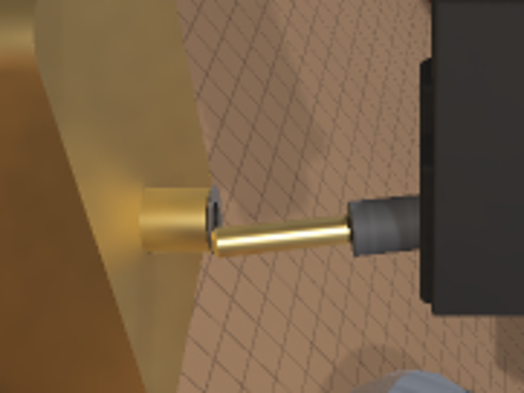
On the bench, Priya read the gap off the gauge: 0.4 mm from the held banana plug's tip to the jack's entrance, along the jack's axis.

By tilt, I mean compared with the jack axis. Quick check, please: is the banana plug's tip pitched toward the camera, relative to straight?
Yes
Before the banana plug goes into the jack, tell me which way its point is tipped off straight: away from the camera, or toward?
Toward
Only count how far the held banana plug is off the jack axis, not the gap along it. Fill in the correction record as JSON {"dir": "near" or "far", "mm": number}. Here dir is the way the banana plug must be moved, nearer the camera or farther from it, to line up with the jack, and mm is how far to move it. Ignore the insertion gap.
{"dir": "far", "mm": 3.8}
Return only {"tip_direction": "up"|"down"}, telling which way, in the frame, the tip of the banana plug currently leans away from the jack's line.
{"tip_direction": "down"}
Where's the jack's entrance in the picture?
(215, 219)
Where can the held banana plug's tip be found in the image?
(212, 243)
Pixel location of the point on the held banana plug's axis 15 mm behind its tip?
(328, 231)
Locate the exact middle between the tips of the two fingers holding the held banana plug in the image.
(494, 243)
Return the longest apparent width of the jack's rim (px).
35 px
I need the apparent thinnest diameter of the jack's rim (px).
7 px
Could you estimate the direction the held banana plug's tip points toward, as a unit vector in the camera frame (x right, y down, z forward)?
[-0.98, 0.11, -0.15]
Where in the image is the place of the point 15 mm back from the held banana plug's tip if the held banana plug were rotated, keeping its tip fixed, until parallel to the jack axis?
(329, 243)
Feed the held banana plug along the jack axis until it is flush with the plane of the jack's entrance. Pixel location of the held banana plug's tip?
(209, 243)
